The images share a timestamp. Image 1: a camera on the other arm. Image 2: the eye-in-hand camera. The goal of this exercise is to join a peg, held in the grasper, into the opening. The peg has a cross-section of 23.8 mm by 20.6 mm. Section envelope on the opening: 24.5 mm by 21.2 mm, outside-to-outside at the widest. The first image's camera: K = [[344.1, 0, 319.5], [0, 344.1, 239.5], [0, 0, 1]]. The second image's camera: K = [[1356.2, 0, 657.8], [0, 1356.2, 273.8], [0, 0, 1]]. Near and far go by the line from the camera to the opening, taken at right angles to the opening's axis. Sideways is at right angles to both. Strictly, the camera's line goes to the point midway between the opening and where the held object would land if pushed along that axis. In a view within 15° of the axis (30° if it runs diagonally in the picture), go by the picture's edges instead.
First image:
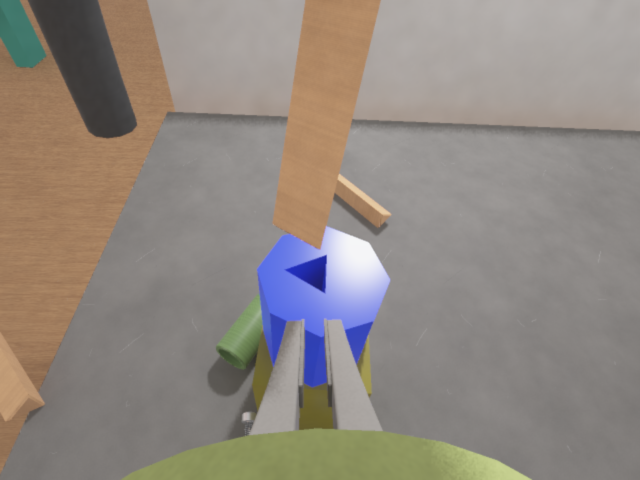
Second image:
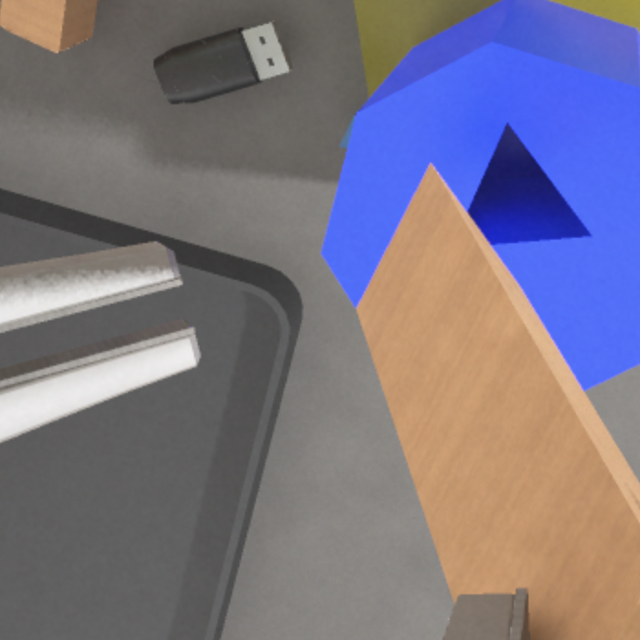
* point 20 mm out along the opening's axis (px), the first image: (314,246)
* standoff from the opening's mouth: 37.5 mm
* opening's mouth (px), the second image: (516,202)
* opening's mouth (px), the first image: (312,272)
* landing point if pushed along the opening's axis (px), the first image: (302,285)
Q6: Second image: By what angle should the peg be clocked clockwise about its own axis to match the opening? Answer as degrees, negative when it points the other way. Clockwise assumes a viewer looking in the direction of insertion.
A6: -4
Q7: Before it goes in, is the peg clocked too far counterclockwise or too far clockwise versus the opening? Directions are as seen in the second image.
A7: clockwise
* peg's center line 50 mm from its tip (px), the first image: (332,104)
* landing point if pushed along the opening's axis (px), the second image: (463,181)
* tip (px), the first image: (305,233)
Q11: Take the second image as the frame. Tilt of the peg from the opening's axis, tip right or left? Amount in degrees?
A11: left, 18°
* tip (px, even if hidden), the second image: (435,250)
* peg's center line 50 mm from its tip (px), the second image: (519,418)
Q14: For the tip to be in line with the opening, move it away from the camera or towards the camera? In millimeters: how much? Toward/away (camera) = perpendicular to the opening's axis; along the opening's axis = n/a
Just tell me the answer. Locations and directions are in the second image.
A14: away, 0.5 mm
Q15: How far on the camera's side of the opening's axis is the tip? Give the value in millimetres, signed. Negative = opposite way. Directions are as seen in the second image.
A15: 0.5
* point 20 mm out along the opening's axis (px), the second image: (507,238)
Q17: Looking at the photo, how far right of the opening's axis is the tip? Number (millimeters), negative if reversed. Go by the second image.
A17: -9.6
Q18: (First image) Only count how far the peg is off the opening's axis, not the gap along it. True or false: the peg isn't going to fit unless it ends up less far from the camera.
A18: False
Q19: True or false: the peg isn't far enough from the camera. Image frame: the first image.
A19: True
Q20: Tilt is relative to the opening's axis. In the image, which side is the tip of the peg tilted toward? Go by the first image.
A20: Left
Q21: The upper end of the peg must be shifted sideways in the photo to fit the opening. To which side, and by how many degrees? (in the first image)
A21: Left, 6°
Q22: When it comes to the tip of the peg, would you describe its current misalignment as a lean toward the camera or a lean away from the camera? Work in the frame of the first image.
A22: Toward
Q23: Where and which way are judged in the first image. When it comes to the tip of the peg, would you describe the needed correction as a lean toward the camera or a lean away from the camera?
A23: Away
